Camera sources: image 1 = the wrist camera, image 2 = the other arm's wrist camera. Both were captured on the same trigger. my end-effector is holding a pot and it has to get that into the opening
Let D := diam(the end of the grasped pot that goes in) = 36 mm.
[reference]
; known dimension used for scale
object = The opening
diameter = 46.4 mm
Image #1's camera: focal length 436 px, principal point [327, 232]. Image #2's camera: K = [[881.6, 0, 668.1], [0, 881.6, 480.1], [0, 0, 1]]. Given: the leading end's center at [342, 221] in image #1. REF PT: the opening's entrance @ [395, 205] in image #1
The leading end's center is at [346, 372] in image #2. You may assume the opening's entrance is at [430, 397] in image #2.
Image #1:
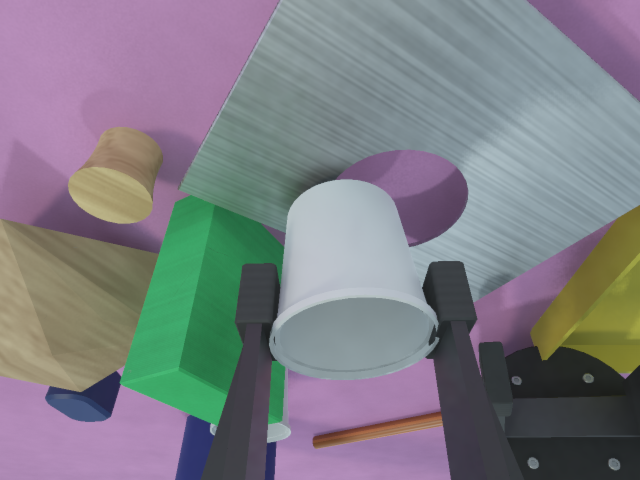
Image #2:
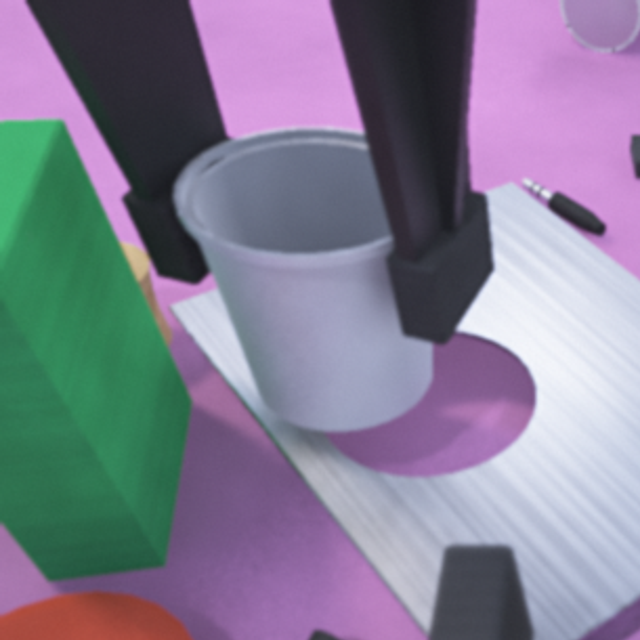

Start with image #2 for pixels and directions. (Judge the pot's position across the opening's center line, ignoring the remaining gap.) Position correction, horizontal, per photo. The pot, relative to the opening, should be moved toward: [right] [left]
Right

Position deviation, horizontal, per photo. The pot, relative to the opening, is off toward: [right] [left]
Left

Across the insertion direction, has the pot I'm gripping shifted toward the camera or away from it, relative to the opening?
It has shifted away from the camera.

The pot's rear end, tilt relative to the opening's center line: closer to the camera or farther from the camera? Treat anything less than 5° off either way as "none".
none

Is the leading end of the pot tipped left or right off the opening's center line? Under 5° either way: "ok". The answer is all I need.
ok
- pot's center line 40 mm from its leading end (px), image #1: [353, 330]
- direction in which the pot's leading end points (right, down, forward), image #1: [-0.05, -0.73, 0.68]
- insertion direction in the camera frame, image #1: [-0.01, -0.76, 0.65]
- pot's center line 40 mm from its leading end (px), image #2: [314, 205]
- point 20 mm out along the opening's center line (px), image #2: [418, 325]
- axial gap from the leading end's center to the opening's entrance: 4.3 mm
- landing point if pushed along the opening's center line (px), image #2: [350, 386]
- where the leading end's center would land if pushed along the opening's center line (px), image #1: [342, 212]
